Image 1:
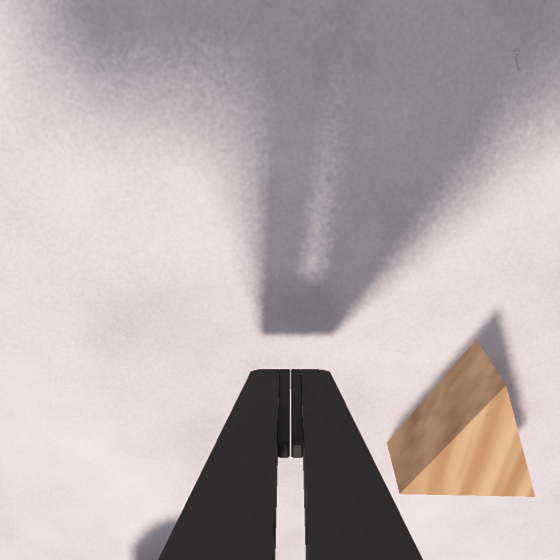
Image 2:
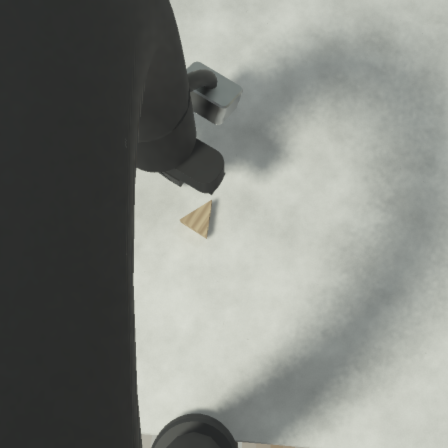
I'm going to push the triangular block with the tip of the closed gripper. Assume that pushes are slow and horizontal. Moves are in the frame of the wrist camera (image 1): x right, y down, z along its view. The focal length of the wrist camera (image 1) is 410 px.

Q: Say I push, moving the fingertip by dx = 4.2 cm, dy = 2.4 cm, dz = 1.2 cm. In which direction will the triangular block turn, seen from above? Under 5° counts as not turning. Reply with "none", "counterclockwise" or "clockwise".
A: counterclockwise

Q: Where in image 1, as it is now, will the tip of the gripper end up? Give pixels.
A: (449, 456)

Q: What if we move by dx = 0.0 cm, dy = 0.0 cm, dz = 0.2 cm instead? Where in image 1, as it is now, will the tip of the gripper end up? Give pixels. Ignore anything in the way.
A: (290, 372)

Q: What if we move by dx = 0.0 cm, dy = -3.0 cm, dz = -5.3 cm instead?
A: (302, 208)
